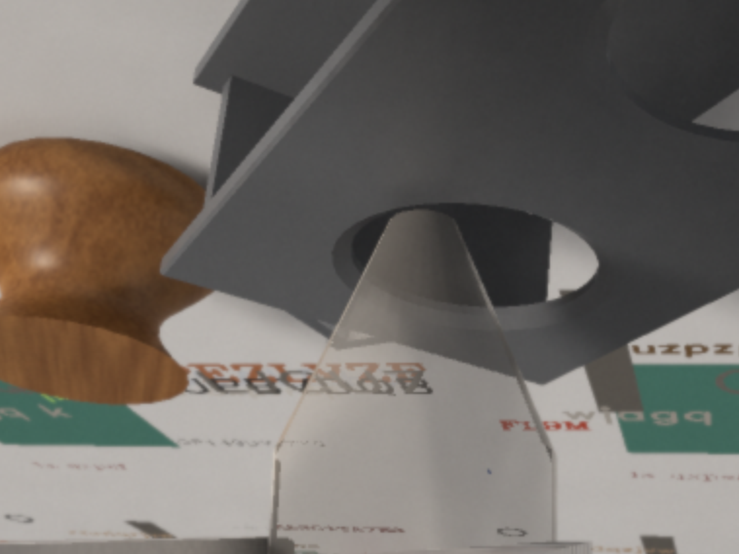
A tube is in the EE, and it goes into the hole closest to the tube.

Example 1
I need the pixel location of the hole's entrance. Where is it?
(473, 273)

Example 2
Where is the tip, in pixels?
(422, 224)

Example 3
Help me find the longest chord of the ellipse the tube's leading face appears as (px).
67 px

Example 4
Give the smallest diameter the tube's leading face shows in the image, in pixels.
28 px

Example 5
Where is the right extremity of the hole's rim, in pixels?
(596, 285)

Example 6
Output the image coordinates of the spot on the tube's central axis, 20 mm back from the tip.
(417, 407)

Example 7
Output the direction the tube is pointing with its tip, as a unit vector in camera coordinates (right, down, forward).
[0.02, -0.97, 0.25]

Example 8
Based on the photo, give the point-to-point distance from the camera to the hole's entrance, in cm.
14.8 cm

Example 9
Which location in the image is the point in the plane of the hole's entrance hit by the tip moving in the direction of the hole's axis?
(424, 212)

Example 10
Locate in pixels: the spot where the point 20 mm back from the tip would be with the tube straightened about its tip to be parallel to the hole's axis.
(404, 403)

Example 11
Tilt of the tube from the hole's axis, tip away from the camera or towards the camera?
towards

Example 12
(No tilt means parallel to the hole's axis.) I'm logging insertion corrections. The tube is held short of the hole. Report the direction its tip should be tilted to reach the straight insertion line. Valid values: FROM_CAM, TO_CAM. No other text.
FROM_CAM

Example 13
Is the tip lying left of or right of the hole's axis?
left

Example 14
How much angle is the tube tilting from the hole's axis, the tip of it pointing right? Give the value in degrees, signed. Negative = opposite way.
-4

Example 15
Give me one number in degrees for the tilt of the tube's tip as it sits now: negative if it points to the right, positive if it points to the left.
+4°

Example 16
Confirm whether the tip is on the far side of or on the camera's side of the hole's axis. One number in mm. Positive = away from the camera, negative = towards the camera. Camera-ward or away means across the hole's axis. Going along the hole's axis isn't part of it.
-13.4
